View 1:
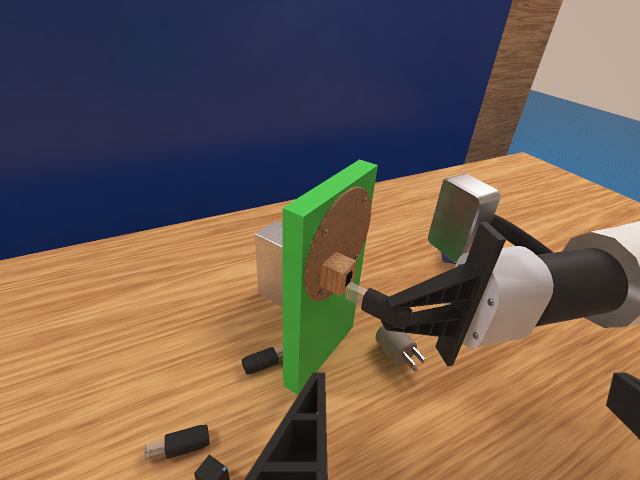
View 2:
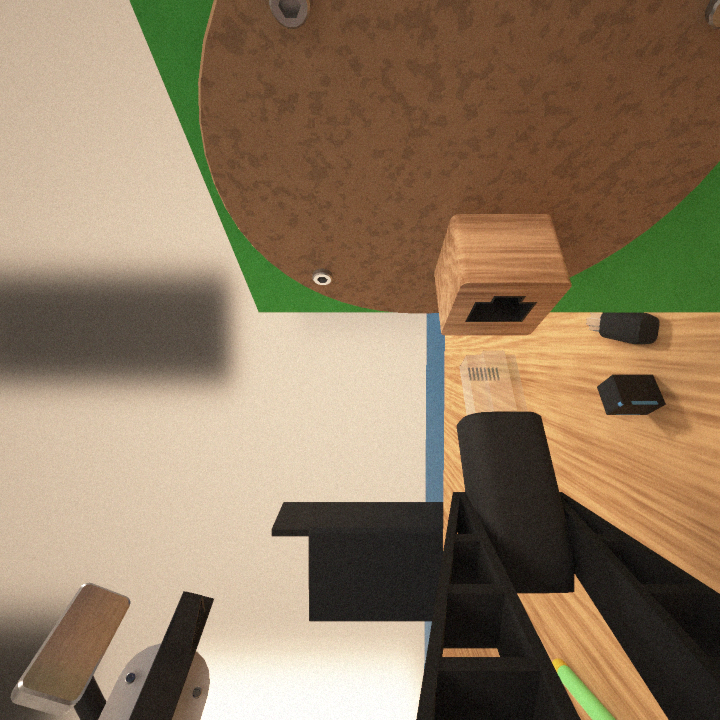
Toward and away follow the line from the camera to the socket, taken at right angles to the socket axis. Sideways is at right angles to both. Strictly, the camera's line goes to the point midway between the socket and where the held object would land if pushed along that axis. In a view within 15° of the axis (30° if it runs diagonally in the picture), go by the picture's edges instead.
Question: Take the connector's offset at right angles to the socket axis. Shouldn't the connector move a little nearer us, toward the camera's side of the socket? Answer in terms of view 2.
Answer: Yes

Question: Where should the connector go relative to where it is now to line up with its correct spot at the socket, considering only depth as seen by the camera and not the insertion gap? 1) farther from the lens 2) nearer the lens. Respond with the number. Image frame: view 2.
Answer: 2

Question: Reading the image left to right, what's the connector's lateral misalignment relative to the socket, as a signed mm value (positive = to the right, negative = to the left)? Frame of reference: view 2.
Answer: -4.8 mm

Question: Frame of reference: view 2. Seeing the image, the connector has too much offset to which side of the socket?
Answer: The left
